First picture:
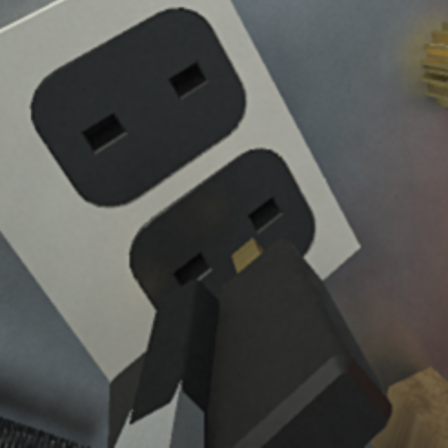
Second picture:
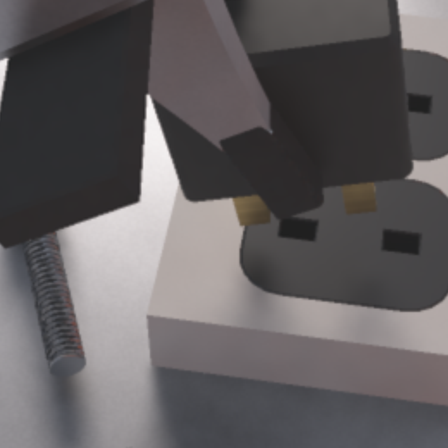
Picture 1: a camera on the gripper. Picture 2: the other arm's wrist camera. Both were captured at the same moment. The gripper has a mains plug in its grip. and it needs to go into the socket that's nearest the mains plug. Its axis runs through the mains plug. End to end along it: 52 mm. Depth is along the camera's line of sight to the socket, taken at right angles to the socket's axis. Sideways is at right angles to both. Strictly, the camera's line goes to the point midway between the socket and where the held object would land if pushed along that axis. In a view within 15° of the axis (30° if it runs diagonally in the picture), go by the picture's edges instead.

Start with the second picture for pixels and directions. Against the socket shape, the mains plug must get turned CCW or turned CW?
CW
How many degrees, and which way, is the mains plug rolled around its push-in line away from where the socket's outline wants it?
9° counterclockwise.
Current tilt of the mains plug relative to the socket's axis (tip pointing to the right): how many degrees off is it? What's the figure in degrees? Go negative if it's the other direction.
11
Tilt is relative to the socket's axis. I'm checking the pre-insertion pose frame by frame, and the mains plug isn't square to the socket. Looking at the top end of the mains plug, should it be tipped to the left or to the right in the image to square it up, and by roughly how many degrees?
To the right, about 11°
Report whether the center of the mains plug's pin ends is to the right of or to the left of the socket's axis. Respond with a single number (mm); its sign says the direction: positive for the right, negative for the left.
-9.2
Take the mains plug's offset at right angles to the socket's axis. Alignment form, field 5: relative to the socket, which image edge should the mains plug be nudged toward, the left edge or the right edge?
Right edge
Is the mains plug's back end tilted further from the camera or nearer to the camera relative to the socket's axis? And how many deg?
Nearer, 2 degrees
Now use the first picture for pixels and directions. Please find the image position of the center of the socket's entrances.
(230, 242)
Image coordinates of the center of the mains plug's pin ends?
(209, 282)
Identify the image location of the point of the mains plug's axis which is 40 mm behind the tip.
(244, 426)
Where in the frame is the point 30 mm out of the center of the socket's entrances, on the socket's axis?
(278, 300)
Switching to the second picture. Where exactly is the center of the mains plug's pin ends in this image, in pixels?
(308, 212)
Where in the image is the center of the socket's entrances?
(349, 235)
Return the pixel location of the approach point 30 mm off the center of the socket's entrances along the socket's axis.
(364, 136)
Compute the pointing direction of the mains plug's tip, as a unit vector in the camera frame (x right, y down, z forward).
[0.15, 0.57, 0.81]
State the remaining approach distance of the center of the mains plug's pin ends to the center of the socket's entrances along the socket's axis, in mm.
6.8 mm
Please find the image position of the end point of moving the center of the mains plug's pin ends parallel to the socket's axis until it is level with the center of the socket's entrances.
(306, 233)
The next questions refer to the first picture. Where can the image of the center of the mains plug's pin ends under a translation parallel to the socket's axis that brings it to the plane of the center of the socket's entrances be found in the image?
(201, 269)
